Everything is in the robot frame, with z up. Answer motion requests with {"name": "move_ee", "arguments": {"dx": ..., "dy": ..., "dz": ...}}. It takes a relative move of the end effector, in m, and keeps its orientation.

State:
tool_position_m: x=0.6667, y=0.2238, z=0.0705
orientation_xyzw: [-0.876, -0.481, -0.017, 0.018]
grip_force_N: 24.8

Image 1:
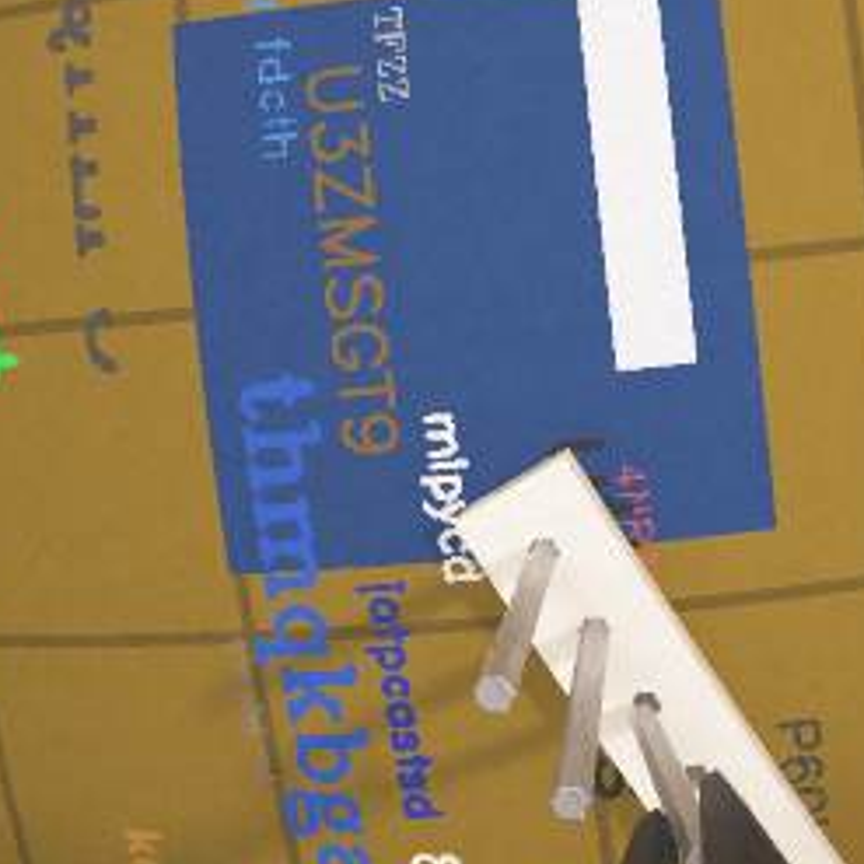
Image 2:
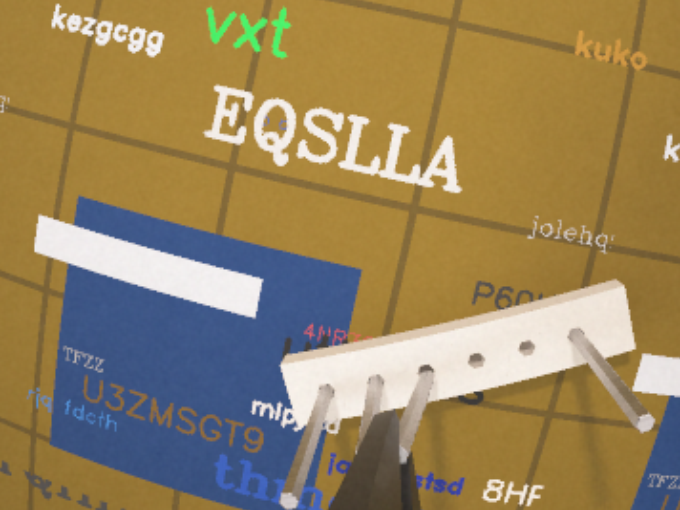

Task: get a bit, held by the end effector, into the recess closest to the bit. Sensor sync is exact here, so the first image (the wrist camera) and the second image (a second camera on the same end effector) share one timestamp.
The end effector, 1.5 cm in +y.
{"name": "move_ee", "arguments": {"dx": 0.0000, "dy": 0.0150, "dz": 0.0000}}

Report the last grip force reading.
24.8 N
